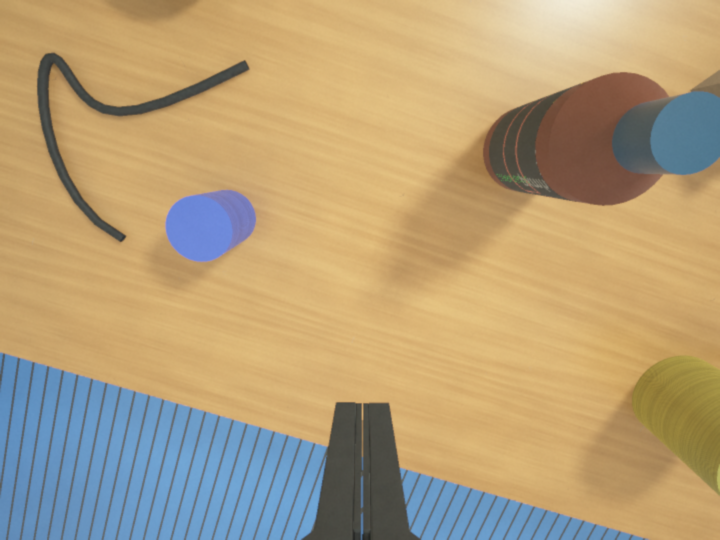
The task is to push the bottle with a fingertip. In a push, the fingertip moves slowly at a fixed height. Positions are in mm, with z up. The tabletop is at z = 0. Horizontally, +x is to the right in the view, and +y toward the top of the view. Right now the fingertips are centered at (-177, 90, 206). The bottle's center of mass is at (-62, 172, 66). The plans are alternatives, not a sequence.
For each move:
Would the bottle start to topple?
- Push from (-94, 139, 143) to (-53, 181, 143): Yes
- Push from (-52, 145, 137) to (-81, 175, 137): Yes
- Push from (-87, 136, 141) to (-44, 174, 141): Yes
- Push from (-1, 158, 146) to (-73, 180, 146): Yes
